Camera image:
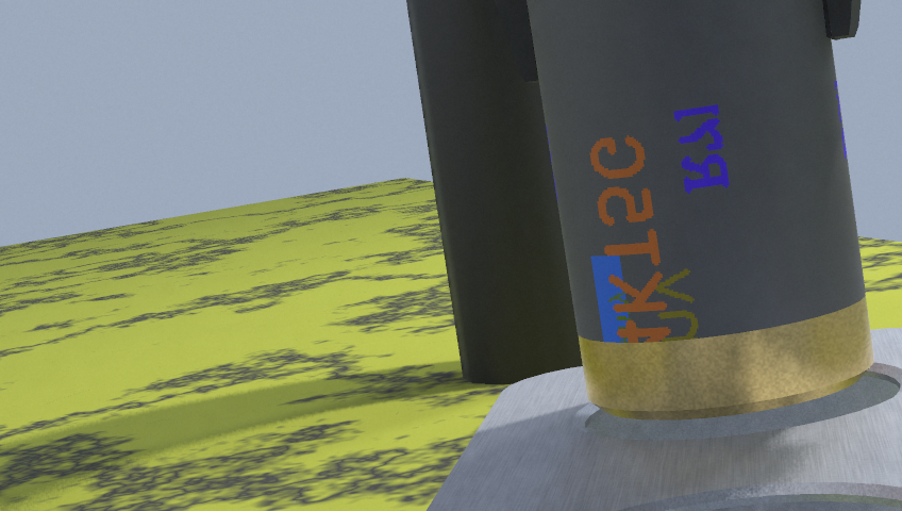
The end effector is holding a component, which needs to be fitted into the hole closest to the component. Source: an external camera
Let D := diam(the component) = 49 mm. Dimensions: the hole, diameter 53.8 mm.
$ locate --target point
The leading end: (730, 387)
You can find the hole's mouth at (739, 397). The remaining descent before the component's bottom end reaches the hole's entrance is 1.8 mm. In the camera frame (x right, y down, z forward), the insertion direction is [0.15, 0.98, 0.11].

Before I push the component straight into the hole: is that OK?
Yes. It's lined up and straight, so slide it straight in.
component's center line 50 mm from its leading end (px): (688, 98)
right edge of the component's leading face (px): (863, 370)
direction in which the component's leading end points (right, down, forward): [0.16, 0.98, 0.10]
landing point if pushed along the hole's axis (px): (732, 398)
